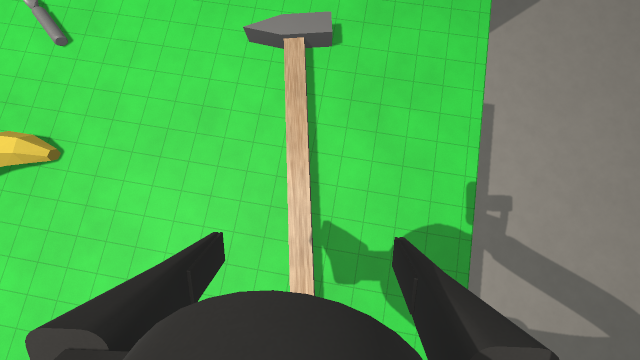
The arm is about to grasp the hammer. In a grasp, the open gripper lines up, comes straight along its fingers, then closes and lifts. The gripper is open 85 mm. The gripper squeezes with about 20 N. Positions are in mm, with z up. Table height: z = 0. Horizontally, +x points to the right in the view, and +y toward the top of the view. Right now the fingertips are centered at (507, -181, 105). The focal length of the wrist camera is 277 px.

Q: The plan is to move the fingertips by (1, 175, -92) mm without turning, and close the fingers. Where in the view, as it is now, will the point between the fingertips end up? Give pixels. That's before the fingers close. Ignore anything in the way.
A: (317, 49)

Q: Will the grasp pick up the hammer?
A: Yes.

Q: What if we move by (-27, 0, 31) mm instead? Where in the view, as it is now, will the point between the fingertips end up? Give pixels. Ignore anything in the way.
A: (234, 254)

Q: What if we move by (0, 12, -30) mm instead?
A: (311, 225)

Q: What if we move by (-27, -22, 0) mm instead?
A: (252, 293)

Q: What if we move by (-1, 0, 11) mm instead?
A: (304, 250)
